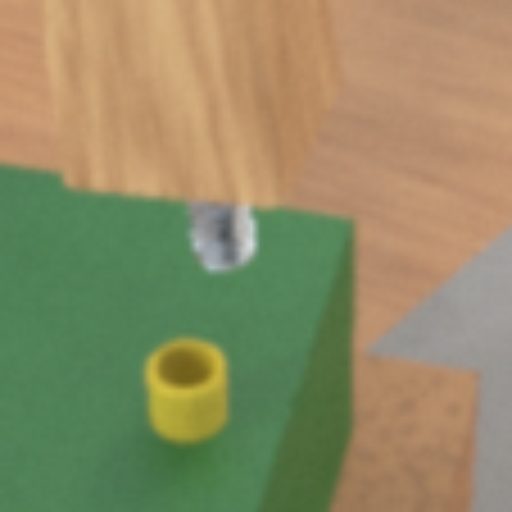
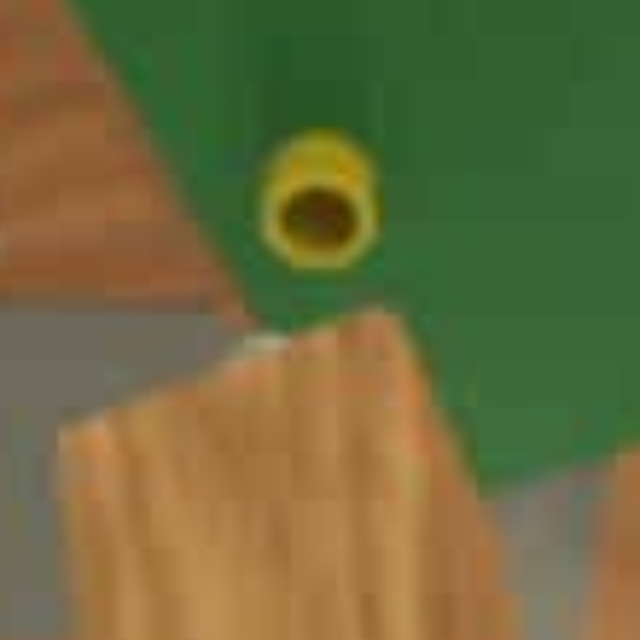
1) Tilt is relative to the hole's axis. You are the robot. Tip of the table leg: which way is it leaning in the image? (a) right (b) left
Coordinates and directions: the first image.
a

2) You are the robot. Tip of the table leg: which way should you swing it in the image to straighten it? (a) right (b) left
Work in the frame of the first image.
b

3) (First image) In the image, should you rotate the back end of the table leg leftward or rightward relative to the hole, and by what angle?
Rightward, 5.1°

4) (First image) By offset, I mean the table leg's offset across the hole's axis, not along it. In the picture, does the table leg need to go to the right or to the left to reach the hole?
It needs to go to the left.

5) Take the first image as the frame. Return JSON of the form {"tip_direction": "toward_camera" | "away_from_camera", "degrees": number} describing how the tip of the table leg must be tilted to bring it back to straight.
{"tip_direction": "away_from_camera", "degrees": 4.2}

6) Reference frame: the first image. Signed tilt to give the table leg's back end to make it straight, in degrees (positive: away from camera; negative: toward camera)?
-4.2°
